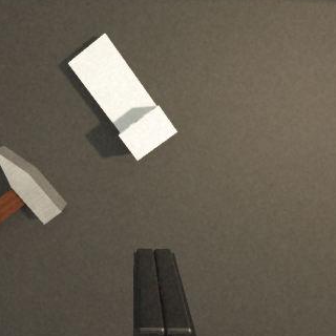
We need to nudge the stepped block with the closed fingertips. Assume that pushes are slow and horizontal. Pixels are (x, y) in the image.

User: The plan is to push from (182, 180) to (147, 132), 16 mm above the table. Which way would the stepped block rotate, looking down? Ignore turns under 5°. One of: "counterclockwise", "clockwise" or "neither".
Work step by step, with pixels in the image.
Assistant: In the image, it goes mostly up.
The center of mass is at (129, 108).
The push's line passes through the center of mass.
Pushing up, through the center of mass, slides it with almost no turn.
Answer: neither
